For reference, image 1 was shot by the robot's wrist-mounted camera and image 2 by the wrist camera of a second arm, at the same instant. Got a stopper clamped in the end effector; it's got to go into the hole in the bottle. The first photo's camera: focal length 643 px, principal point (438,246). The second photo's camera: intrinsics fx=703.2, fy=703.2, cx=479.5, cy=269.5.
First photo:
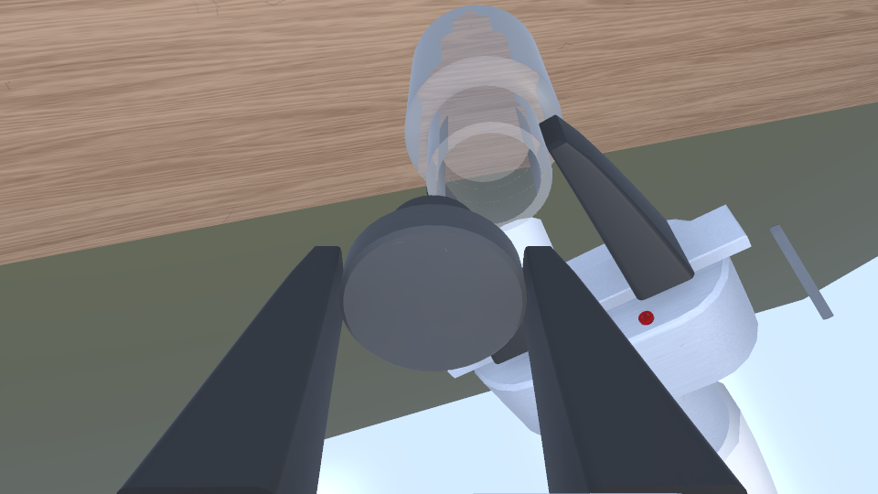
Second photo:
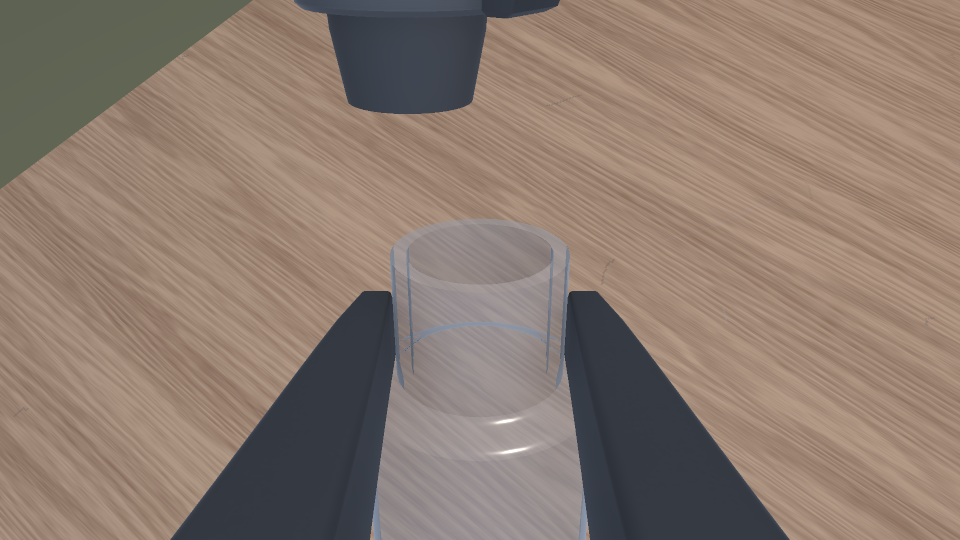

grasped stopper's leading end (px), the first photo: (432,237)
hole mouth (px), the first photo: (489,180)
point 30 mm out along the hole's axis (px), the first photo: (496,241)
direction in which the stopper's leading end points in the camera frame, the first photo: [-0.01, -0.56, 0.83]
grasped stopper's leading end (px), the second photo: (410,99)
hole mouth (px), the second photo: (479,251)
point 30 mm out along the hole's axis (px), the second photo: (479,95)
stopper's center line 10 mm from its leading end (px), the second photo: (408,43)
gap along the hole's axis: 27.7 mm
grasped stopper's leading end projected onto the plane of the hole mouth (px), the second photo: (416,235)
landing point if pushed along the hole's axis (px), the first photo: (434,181)
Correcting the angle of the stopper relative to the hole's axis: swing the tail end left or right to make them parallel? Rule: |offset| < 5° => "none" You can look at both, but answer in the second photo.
none
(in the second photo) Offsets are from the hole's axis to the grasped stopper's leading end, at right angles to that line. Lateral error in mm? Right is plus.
-12.6 mm
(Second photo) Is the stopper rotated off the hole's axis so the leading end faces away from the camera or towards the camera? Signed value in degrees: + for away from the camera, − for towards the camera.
0
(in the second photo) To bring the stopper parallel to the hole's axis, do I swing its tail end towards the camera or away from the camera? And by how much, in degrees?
0°
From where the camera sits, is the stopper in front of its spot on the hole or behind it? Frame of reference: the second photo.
behind
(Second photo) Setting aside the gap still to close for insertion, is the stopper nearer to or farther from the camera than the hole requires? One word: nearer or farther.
farther
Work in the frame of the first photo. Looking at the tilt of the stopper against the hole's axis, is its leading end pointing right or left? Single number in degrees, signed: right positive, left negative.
-1
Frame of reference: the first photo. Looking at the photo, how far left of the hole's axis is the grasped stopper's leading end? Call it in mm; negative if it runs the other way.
+15.2
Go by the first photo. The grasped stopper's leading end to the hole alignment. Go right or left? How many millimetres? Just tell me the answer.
15.2 mm right
